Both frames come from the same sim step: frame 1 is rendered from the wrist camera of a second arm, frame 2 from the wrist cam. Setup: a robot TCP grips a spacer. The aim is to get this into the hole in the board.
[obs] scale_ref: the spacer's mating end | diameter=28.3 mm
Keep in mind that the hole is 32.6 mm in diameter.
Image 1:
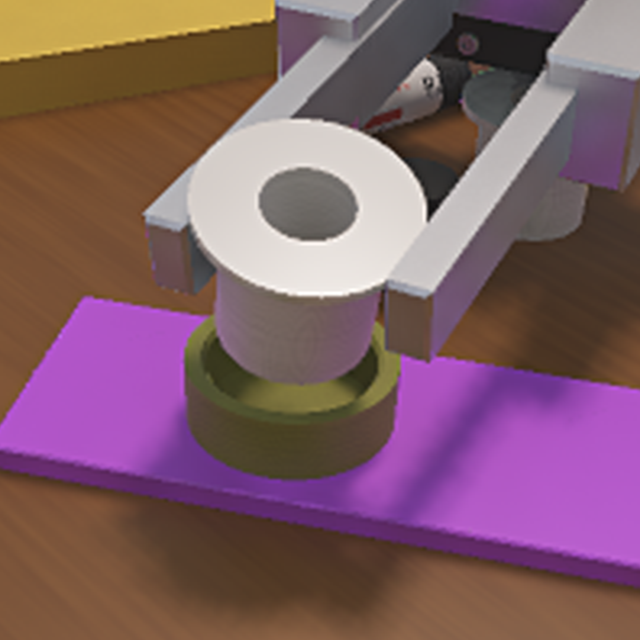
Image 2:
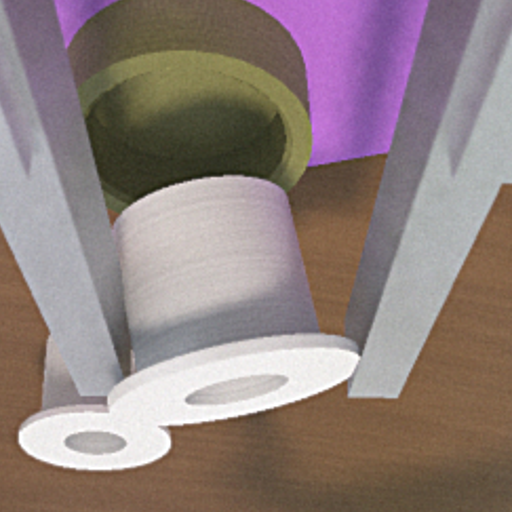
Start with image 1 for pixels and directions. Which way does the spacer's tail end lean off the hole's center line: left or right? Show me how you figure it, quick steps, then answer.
Leading end at (294, 321)
20 mm back along its center line: (304, 241)
If it were straight, that would be at (297, 220)
The difference has a component of 7.2 px right
At about 6.02 px/mm, that's 7.2 / 6.02 = 1.2 mm
Its tail end leans asin(1.2 / 20) = 3° that way, so its leading end points left
Final answer: right
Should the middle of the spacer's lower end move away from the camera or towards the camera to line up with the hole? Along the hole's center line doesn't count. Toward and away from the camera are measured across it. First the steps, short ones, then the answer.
Image 1: leading end at (294, 321), hole at (292, 356)
Image 2: leading end at (200, 220), hole at (185, 149)
Let g be the gap along the axis, d the offset away from image 1's camera, and s the offset to the right in image 1
s ≈ 0.1 mm
In image 1 it looks 6.1 mm out along the axis: 0.82 g + 0.58 d = 6.1
In image 2 it looks 10.9 mm out along the axis: 0.75 g - 0.58 d - 0.32 s = 10.9
Solving: g = 10.8 mm, d = -4.8 mm
Final answer: away
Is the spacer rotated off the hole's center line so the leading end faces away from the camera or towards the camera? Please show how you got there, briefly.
If it were straight, the spacer would be seen about 56° from end-on
It's seen about 41° from end-on
Its tail end leans 56 - 41 = 15° towards the camera, so its leading end points away from the camera
Final answer: away
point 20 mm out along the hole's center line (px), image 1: (295, 262)
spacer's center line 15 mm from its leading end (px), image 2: (219, 308)
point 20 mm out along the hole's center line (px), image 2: (185, 253)
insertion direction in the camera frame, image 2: [-0.03, -0.88, 0.48]
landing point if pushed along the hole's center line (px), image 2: (199, 167)
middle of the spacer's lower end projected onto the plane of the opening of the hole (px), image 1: (292, 371)
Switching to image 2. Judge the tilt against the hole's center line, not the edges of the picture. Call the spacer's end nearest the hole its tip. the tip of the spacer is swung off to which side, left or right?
left
